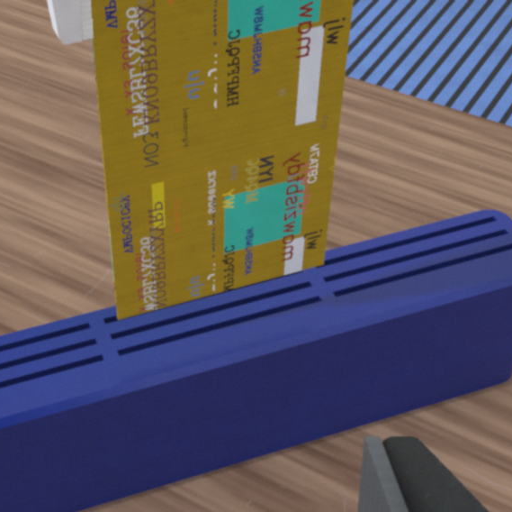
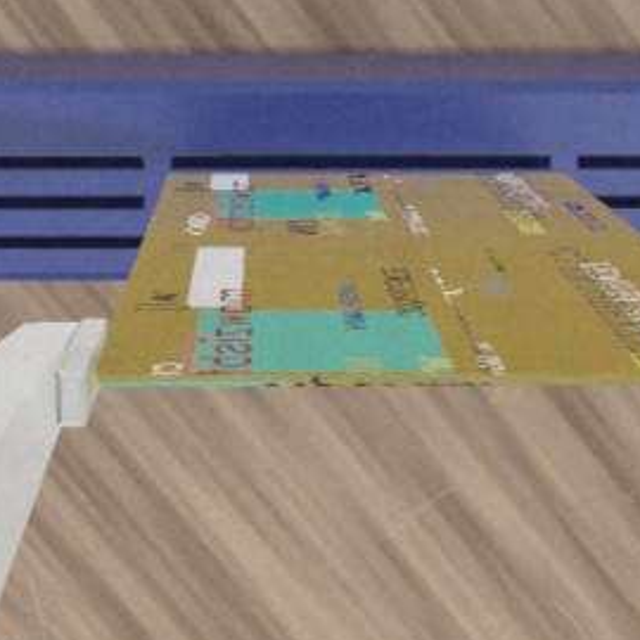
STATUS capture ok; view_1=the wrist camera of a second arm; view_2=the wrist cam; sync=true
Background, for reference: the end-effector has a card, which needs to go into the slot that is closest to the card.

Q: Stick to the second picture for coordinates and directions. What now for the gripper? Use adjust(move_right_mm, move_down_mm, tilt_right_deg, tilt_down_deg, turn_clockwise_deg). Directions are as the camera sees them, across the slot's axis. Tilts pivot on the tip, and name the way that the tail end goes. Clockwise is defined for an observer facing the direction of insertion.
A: adjust(0.0, 0.0, 0, 0, 0)
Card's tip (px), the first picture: (222, 291)
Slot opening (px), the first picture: (221, 325)
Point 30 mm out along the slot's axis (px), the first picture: (223, 234)
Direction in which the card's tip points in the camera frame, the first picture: [0.03, 0.68, 0.73]
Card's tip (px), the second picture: (366, 176)
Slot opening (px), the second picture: (360, 162)
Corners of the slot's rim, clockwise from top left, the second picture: (173, 155), (548, 155), (548, 169), (173, 169)
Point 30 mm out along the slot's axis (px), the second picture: (376, 202)
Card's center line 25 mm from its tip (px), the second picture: (382, 214)
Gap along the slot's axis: 12.0 mm
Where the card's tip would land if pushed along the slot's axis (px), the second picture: (360, 162)
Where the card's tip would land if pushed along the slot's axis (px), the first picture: (221, 325)
